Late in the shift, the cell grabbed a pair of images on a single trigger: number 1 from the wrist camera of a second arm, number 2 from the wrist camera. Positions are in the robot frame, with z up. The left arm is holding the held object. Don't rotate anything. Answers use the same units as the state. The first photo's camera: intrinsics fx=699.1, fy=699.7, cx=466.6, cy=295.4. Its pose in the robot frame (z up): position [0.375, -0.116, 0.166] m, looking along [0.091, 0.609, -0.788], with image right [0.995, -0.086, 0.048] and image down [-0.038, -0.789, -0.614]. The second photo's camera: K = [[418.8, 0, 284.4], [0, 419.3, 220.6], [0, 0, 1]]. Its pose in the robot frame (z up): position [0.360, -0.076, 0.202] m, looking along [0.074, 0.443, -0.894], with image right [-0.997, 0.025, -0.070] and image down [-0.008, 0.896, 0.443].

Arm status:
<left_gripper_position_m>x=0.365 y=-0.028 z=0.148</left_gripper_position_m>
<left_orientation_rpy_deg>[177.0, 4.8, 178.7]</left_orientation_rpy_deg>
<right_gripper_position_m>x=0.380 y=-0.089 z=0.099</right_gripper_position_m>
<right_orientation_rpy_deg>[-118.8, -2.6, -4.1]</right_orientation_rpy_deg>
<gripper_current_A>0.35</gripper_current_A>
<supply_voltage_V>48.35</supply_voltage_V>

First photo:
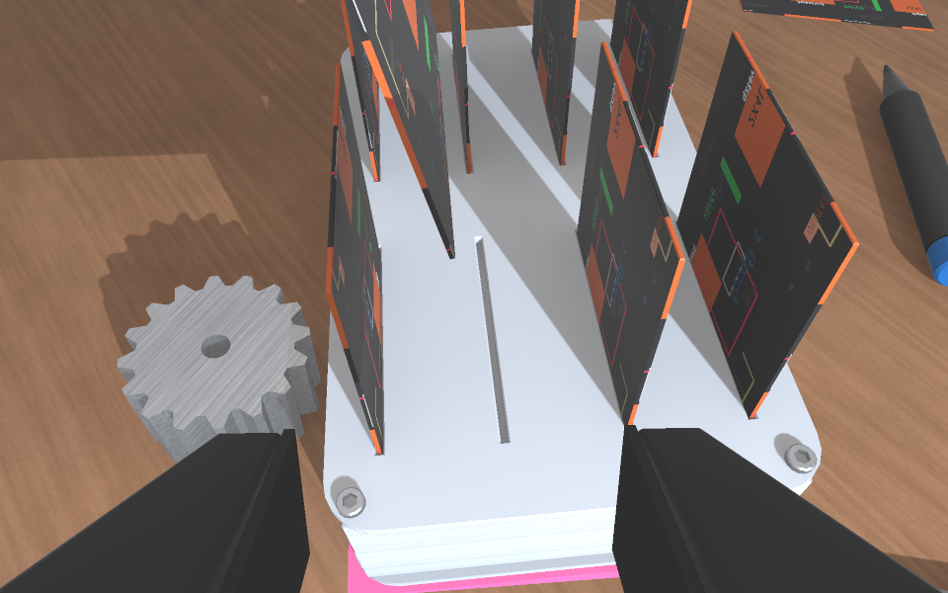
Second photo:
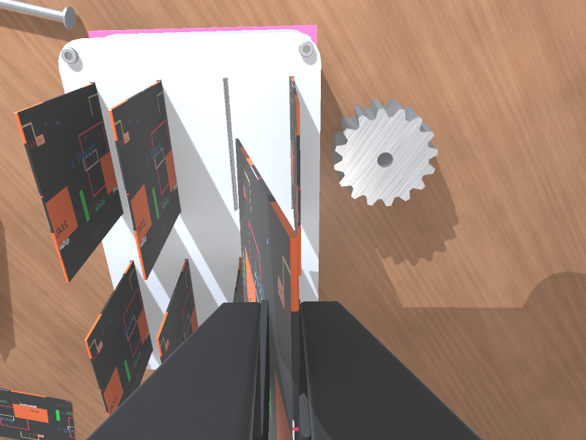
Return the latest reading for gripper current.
0.35 A
